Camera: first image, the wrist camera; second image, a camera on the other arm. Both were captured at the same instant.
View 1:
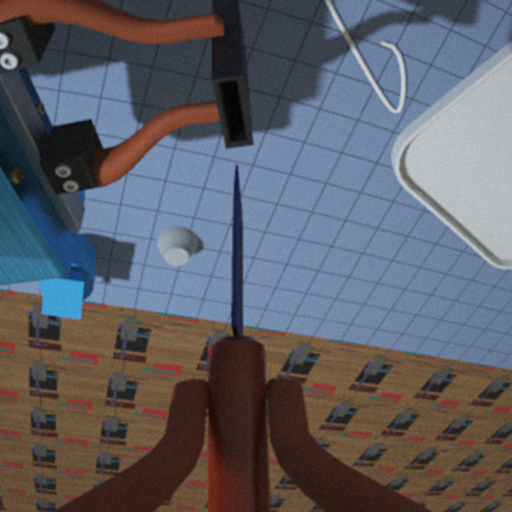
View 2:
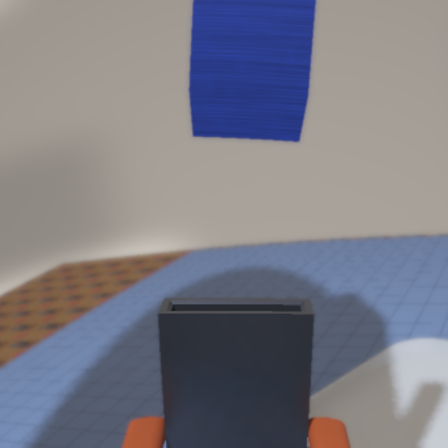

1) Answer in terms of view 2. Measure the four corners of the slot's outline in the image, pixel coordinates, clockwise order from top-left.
(173, 301), (300, 301), (302, 310), (169, 310)
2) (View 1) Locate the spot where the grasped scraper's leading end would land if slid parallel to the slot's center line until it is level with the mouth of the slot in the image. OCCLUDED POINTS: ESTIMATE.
(235, 117)
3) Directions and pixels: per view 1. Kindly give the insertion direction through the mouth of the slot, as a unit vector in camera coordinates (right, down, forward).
[-0.11, -0.89, 0.44]
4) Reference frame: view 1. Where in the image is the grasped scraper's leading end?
(239, 187)
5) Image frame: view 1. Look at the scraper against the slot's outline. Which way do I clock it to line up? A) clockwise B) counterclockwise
B
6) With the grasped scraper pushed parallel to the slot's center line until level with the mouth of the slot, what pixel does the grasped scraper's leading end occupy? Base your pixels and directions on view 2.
(244, 305)
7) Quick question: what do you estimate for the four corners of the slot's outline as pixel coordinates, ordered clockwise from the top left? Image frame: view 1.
(219, 83), (237, 81), (246, 141), (231, 143)
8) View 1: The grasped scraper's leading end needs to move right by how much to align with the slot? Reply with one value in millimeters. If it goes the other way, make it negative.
-0.3
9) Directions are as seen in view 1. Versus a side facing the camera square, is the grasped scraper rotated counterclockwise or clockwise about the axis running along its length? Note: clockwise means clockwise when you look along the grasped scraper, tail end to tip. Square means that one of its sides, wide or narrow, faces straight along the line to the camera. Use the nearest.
counterclockwise
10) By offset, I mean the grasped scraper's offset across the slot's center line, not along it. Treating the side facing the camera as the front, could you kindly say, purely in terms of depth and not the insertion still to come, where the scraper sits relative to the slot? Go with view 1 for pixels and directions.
Behind it
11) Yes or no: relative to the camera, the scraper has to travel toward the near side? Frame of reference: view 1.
Yes
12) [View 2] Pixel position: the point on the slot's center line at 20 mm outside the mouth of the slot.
(236, 194)
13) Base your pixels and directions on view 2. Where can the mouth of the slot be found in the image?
(236, 305)
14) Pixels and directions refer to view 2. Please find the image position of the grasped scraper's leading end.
(245, 138)
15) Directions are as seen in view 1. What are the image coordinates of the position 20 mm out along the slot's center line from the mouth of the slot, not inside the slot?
(236, 159)
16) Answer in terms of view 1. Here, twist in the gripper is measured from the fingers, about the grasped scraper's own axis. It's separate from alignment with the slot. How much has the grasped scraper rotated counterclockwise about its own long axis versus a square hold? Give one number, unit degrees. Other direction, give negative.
3
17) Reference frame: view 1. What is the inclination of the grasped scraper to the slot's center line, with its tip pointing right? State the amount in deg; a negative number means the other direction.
3
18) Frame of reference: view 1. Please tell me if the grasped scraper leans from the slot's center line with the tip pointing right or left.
right
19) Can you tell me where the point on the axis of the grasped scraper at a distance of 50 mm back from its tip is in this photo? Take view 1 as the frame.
(237, 363)
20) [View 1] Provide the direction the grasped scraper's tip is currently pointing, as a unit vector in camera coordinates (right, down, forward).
[-0.05, -0.91, 0.41]
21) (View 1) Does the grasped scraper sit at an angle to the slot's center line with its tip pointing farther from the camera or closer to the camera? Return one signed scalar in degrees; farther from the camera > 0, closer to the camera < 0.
-2
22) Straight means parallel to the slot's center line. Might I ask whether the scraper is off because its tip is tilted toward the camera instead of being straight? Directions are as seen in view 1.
Yes
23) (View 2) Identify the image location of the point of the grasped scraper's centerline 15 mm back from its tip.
(251, 50)
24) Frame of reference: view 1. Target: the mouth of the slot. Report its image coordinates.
(233, 113)
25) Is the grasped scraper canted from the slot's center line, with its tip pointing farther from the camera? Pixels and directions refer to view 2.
yes
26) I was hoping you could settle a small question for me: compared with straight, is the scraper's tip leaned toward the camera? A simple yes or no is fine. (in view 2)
No
